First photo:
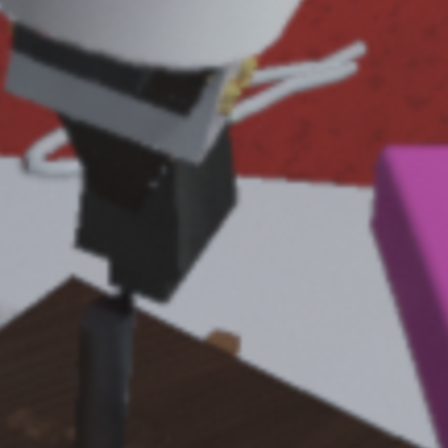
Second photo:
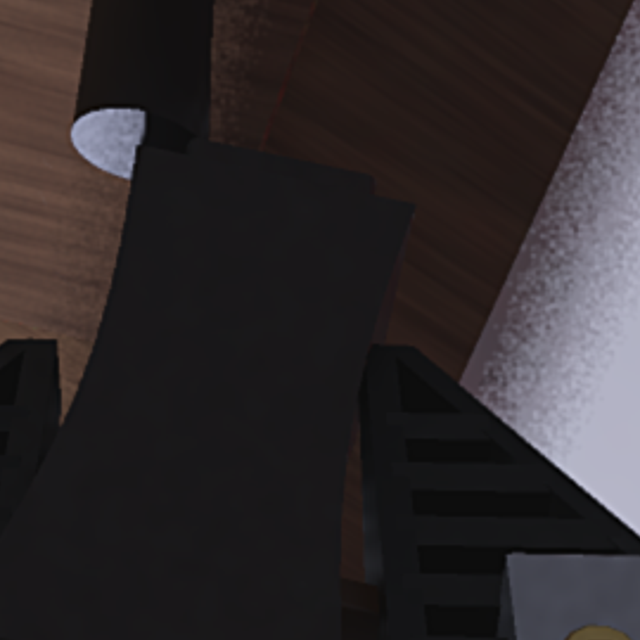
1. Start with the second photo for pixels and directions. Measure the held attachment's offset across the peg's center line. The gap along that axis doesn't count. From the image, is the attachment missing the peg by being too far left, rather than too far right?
No

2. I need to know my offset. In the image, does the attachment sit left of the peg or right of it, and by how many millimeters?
Right of it, 11.9 mm

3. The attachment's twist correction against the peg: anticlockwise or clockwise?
The twist correction is clockwise.

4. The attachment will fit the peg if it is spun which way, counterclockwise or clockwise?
clockwise

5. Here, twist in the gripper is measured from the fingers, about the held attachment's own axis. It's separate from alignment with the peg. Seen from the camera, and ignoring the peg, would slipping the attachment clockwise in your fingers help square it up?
No

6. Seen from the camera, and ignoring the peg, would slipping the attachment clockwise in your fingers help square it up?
No

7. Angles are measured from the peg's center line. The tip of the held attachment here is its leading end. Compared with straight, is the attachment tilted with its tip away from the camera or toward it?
It's tilted with its tip away from the camera.

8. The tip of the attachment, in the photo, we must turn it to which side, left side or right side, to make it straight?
left

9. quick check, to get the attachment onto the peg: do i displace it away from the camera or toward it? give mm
toward the camera, 4.3 mm

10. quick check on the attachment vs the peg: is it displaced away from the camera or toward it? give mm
away from the camera, 4.3 mm

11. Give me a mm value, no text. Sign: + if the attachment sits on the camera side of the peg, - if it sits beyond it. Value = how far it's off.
-4.3
